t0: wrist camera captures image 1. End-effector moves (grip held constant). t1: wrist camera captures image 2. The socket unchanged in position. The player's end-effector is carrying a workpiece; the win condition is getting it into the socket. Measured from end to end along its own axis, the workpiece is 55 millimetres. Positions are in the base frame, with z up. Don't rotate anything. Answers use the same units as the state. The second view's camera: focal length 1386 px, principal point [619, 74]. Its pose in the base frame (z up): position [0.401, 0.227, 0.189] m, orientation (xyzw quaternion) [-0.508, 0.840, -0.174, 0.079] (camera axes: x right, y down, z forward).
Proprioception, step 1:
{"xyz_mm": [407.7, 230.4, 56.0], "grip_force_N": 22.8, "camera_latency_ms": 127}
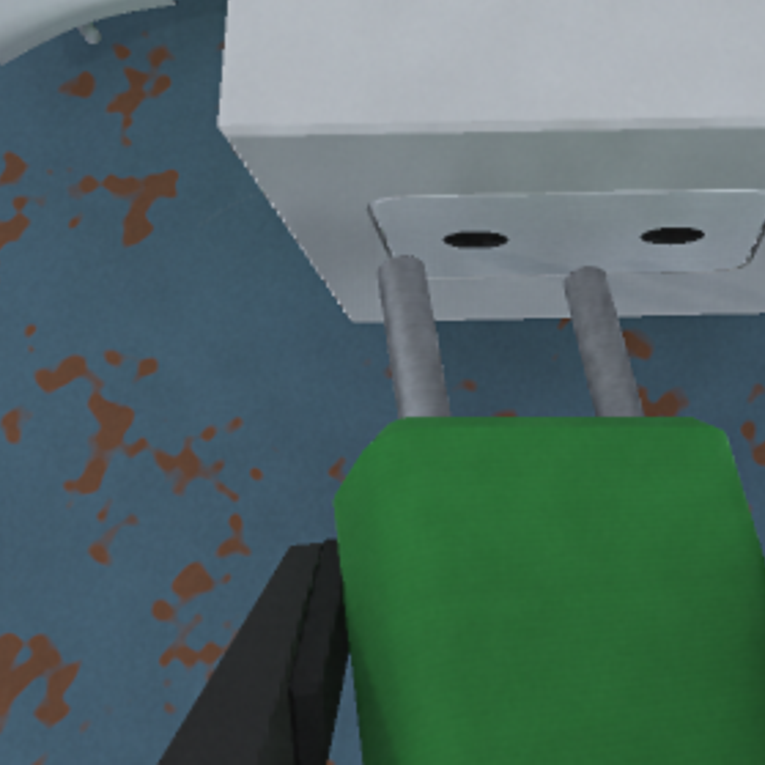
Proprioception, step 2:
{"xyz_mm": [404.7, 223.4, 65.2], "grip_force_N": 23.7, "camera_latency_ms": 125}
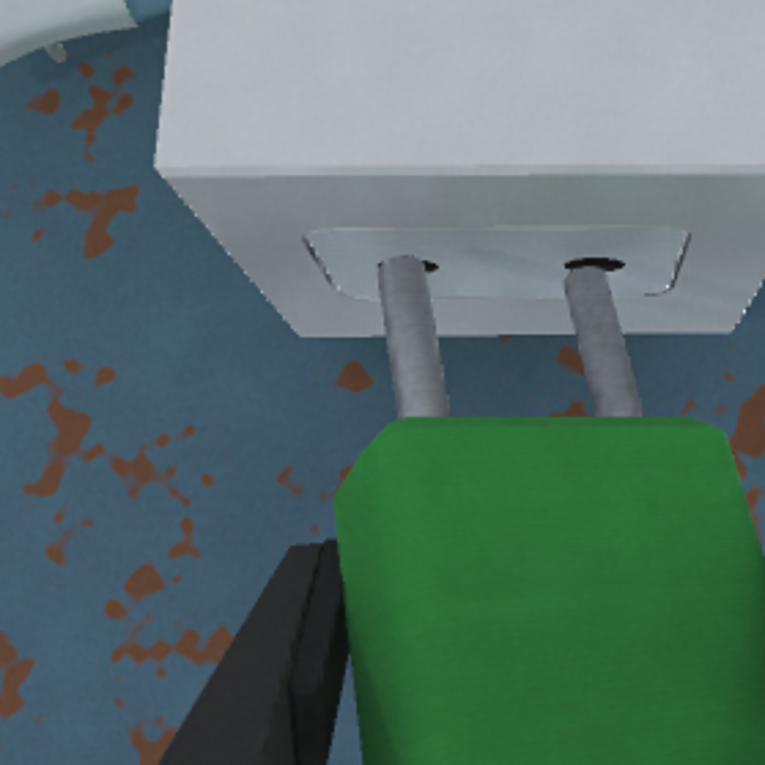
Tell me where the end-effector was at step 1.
[407.7, 230.4, 56.0]

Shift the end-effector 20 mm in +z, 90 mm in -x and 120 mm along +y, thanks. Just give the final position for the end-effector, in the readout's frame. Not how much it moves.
[314.7, 343.4, 85.2]
